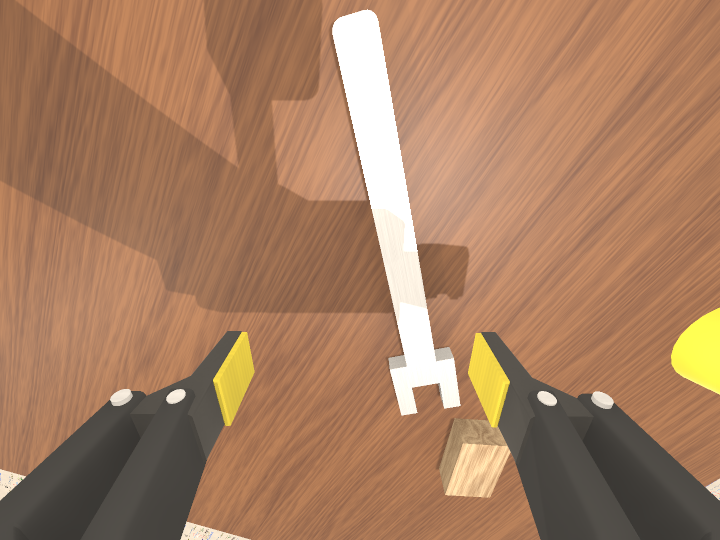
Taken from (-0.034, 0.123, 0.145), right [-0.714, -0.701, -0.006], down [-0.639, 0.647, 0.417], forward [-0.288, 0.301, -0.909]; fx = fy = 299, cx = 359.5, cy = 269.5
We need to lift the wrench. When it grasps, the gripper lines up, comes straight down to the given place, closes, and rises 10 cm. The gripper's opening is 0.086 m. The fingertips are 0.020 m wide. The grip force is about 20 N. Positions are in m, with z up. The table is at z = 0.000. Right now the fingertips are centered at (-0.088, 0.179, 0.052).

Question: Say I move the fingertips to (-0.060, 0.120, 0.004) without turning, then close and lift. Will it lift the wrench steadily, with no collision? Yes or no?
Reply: Yes

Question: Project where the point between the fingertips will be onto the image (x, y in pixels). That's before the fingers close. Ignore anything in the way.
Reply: (409, 172)
